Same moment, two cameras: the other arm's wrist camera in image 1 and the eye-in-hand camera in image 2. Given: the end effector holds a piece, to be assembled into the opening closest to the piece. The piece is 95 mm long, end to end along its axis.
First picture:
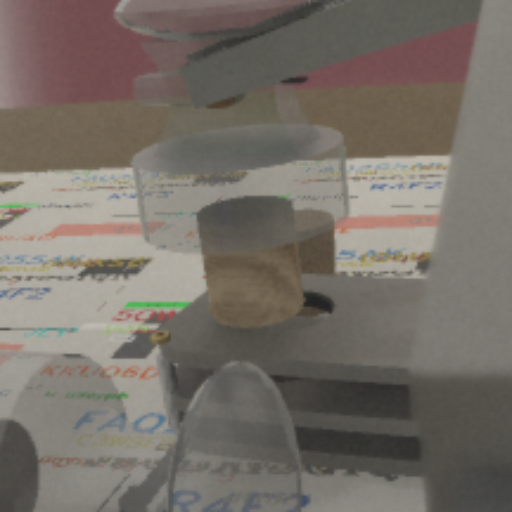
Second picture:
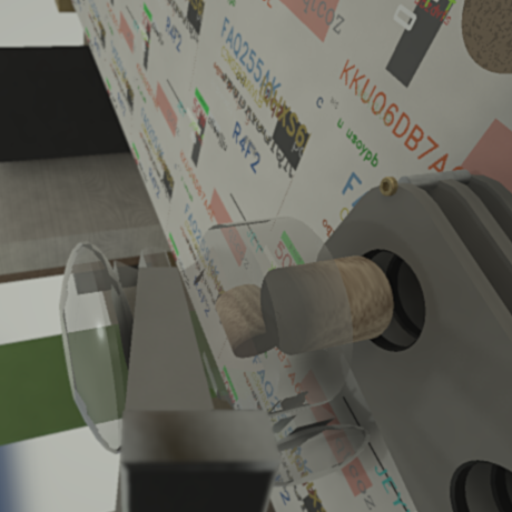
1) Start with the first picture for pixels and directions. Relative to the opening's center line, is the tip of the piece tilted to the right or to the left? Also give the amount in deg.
0 deg
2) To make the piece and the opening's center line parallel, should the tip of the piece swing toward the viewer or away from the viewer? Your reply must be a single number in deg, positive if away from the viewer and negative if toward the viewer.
0
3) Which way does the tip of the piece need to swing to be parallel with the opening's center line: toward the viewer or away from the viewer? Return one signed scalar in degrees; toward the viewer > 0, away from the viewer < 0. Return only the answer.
0
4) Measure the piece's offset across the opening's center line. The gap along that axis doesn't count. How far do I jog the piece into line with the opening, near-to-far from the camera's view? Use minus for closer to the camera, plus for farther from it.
+2 mm
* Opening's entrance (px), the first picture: (279, 311)
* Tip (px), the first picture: (258, 309)
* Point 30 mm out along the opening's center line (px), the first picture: (266, 210)
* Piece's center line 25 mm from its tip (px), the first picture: (246, 225)
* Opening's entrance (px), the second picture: (383, 300)
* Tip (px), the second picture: (363, 296)
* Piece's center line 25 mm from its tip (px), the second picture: (295, 309)
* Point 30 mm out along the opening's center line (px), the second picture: (298, 316)
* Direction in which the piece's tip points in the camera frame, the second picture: [0.96, -0.15, 0.25]
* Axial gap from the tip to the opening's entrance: 2 mm
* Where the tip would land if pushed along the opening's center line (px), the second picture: (369, 295)
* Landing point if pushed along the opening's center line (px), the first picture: (259, 316)
